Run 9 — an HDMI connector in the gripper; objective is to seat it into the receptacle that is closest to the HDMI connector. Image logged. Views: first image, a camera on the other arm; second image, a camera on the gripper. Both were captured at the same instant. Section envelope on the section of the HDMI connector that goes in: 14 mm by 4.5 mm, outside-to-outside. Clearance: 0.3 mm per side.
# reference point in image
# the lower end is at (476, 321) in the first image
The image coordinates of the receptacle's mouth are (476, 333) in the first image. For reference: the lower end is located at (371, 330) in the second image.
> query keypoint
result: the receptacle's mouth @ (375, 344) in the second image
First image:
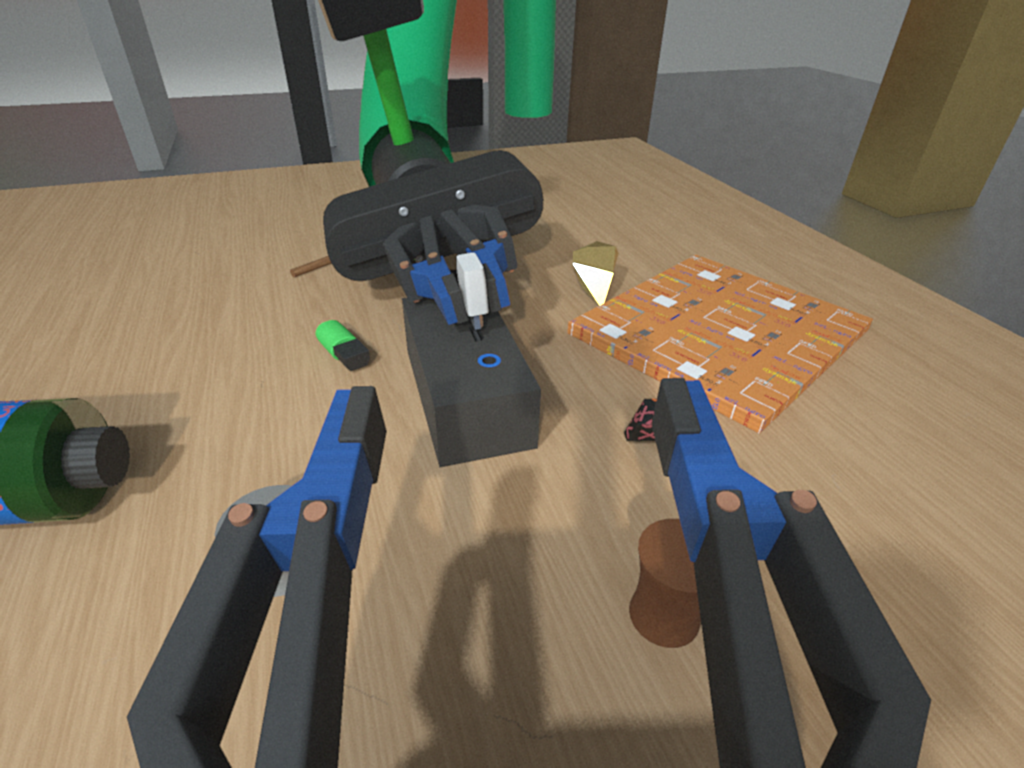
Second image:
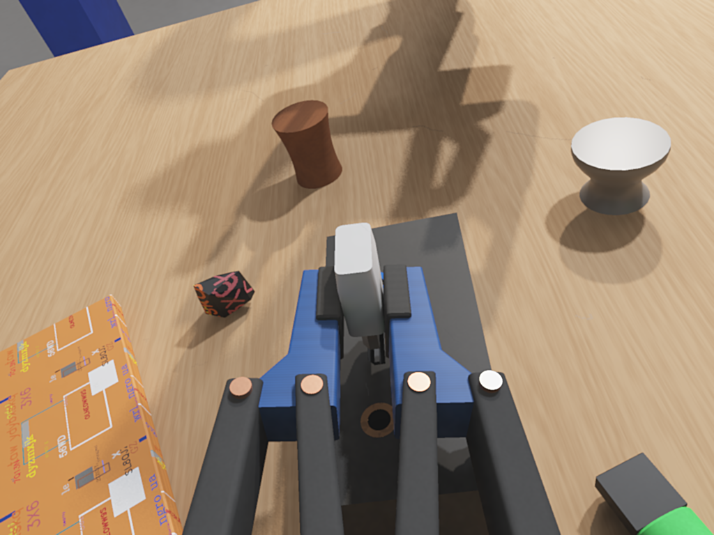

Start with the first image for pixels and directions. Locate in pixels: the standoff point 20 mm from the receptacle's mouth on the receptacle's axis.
(475, 297)
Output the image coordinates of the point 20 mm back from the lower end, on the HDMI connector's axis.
(472, 285)
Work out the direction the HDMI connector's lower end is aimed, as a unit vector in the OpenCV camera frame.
[0.06, 0.78, 0.62]
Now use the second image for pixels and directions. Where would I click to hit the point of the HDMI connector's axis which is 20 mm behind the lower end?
(360, 281)
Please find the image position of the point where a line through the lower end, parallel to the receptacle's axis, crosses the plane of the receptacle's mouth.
(375, 344)
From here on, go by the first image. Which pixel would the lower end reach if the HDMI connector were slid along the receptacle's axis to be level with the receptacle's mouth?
(476, 333)
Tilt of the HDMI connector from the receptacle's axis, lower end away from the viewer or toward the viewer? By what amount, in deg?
1° away
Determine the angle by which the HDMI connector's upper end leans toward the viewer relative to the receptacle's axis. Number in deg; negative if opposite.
1
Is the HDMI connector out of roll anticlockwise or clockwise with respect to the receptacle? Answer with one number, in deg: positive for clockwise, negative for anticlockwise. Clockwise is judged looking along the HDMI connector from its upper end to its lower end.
0
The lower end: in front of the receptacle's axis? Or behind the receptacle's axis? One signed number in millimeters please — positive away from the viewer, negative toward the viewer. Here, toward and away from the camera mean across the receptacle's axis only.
0.0
